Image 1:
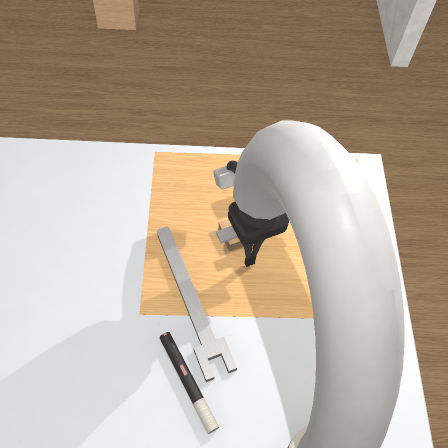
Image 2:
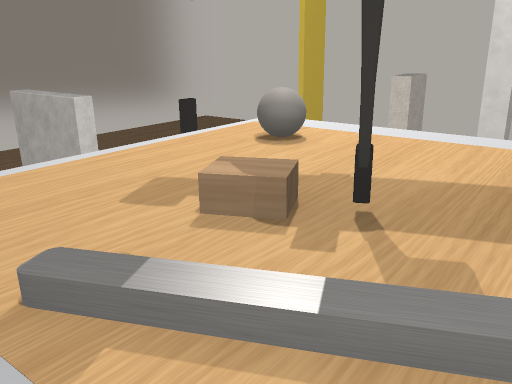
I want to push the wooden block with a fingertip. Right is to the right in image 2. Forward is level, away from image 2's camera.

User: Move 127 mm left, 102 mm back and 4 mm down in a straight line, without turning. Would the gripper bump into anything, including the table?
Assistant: Yes
